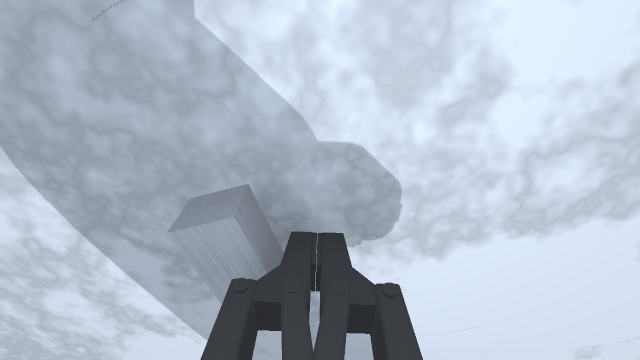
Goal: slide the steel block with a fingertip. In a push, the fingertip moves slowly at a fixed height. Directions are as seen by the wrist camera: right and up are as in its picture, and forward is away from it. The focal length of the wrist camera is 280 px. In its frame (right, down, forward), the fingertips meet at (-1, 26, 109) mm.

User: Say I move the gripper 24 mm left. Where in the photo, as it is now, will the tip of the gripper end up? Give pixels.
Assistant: (255, 246)

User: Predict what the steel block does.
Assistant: It slides, and turns clockwise by about 20° (seen from above).

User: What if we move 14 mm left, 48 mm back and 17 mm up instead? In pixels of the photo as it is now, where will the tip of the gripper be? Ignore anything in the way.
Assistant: (250, 219)

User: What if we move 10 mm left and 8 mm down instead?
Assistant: (291, 266)

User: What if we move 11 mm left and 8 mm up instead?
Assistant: (288, 225)
